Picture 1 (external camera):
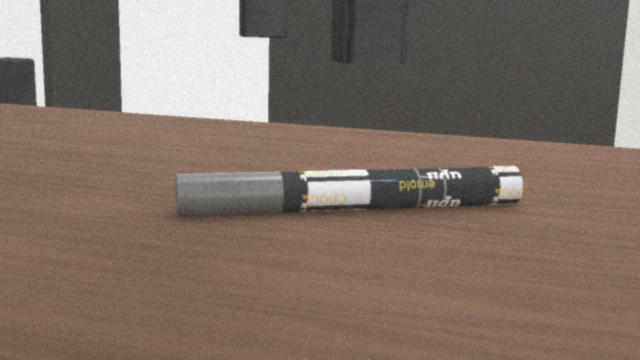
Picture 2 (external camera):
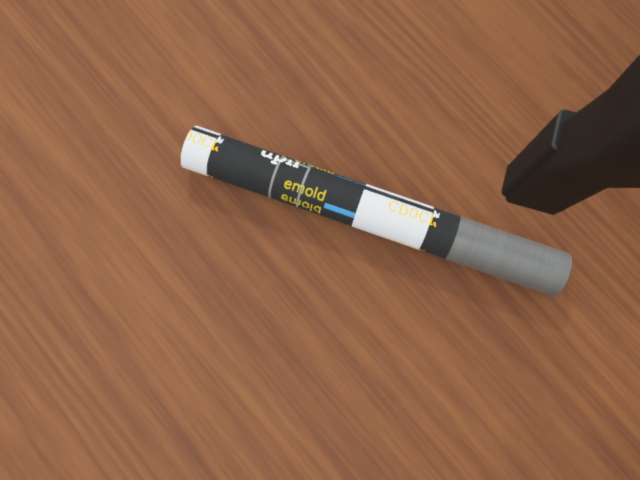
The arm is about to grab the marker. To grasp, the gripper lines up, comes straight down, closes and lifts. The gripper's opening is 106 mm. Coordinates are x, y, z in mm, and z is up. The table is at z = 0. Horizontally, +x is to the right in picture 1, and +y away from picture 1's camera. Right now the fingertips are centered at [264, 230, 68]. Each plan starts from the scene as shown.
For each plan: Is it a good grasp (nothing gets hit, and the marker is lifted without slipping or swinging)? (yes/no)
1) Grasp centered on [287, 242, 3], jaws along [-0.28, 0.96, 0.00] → no
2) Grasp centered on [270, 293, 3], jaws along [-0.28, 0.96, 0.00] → yes
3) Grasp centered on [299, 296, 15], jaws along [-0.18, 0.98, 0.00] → no
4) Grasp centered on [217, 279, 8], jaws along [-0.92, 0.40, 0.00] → no
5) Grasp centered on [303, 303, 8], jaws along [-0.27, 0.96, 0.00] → yes
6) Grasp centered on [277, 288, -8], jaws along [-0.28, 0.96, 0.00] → no
